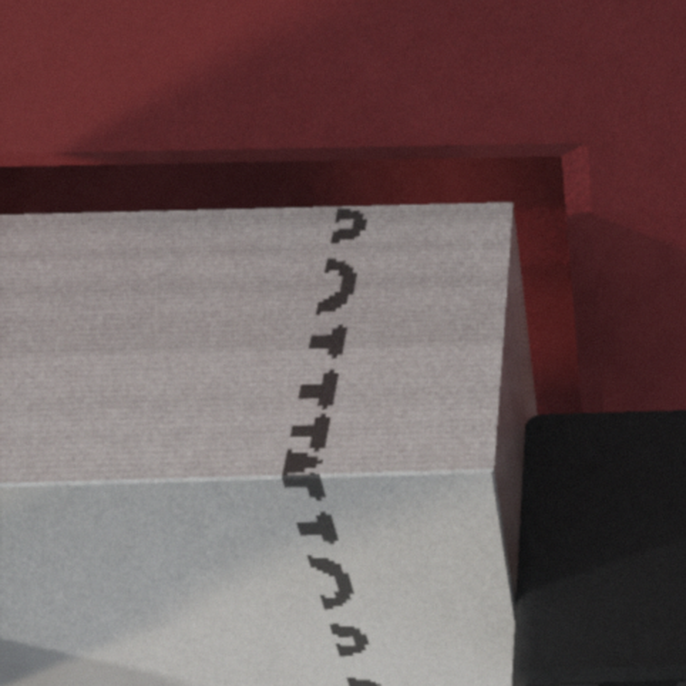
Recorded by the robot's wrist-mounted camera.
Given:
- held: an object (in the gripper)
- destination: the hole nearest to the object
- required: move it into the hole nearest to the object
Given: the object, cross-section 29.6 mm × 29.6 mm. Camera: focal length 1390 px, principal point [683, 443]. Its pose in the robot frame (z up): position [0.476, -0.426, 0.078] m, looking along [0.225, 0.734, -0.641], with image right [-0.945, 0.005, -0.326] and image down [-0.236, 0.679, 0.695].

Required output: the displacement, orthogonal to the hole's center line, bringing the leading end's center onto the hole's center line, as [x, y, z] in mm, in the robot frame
[1.0, 2.5, 0.4]
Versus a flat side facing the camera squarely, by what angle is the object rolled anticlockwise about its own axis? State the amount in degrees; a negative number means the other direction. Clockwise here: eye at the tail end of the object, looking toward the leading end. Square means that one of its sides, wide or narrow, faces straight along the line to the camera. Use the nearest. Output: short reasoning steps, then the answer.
Across its leading end, its midline runs from [63, 402] to [534, 388]
Square to the camera, that would run from [50, 345] to [527, 441]
So it's rolled about 19° anticlockwise
=> 19
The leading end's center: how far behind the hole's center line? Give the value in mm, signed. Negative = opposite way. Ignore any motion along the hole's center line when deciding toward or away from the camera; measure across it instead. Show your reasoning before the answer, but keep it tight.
Leading end at [299, 395], hole at [295, 405]
Gap along the axis ≈ 1.6 mm
Pushed straight in, it lands at [303, 377]
Its miss has a component of 29.3 px toward the viewer
Scale that way ≈ 10.64 px/mm
Offset = 29.3 / 10.64 = 2.8 mm
=> -2.8
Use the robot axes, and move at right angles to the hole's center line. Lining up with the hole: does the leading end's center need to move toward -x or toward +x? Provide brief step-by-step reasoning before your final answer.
Move to the right ≈ -0.1 mm, along [-0.88, 0.34, -0.33]
Move away from the viewer ≈ 2.8 mm, along [0.32, 0.94, 0.12]
x: -0.1 × -0.88 + 2.8 × 0.32 = 1.0 mm
=> +x
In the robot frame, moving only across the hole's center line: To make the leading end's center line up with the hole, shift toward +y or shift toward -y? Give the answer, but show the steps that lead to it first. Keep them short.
Move to the right ≈ -0.1 mm, along [-0.88, 0.34, -0.33]
Move away from the viewer ≈ 2.8 mm, along [0.32, 0.94, 0.12]
y: -0.1 × 0.34 + 2.8 × 0.94 = 2.6 mm
=> +y
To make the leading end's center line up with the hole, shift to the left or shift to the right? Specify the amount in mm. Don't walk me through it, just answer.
0.1 mm left
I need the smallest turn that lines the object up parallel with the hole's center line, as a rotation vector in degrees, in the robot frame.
[0, 1, 0]
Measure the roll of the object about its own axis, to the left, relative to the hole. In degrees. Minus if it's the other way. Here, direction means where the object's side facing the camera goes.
0
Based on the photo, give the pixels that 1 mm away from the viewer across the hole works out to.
10.4
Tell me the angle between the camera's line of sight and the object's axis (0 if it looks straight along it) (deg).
47
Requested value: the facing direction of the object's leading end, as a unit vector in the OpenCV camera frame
[-0.04, -0.73, 0.68]
